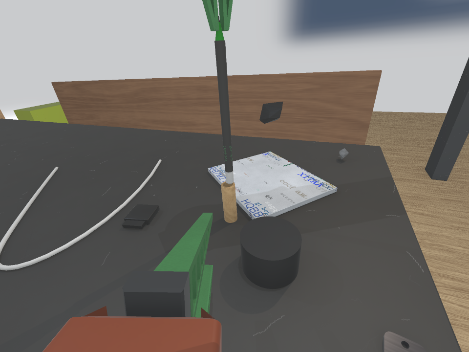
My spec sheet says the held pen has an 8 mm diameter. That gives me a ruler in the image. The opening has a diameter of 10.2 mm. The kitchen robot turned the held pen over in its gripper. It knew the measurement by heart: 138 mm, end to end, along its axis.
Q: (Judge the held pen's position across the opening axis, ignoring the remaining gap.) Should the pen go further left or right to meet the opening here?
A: left
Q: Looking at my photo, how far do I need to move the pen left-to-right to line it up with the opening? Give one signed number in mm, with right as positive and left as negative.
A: -2.3 mm
